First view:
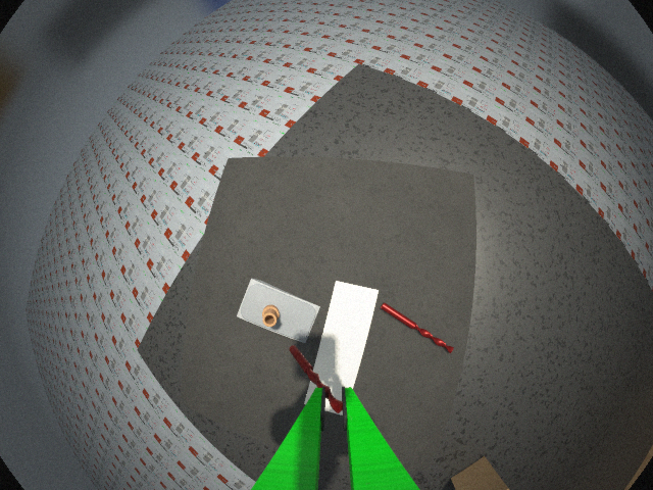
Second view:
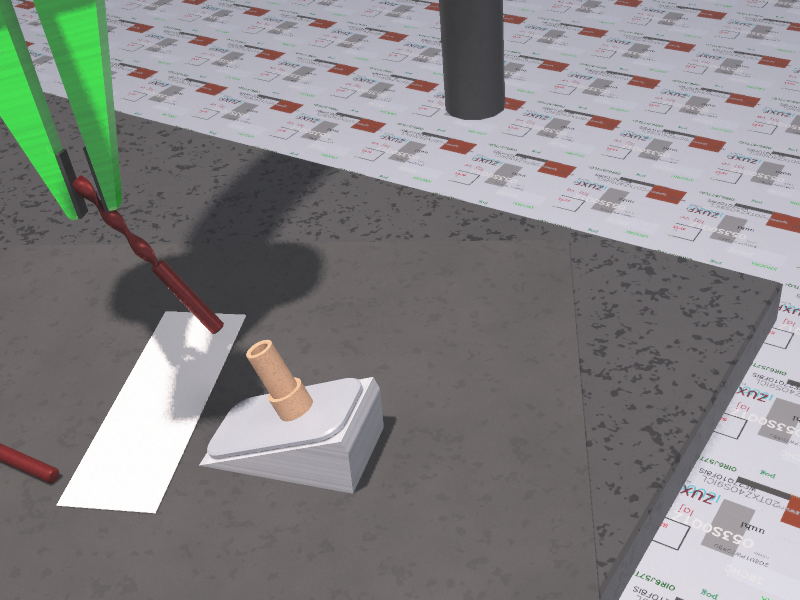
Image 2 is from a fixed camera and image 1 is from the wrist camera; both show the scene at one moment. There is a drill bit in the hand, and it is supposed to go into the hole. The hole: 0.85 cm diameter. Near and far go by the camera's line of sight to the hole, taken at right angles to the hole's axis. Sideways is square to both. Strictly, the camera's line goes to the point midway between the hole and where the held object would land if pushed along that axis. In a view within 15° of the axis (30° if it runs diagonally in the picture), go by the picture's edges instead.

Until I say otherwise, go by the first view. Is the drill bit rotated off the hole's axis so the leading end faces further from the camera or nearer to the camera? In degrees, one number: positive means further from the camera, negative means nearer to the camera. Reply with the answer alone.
-6
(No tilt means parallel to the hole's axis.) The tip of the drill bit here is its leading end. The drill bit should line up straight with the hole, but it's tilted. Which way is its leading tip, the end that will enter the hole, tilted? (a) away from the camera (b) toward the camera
b
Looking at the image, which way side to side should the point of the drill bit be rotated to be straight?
Right
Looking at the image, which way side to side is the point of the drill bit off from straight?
Left
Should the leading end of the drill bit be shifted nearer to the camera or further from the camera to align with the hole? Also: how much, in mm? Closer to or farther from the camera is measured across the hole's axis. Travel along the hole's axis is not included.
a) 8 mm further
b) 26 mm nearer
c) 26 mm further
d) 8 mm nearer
b
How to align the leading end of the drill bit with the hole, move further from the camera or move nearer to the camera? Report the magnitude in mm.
26 mm nearer
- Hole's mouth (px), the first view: [269, 320]
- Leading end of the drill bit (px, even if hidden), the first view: [292, 348]
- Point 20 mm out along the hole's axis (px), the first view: [268, 325]
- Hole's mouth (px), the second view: [258, 348]
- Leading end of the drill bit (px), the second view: [218, 329]
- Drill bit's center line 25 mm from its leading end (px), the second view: [182, 291]
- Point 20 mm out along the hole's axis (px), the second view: [236, 312]
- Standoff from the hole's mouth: 5 mm
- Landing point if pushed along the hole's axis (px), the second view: [224, 338]
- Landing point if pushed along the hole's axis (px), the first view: [292, 346]
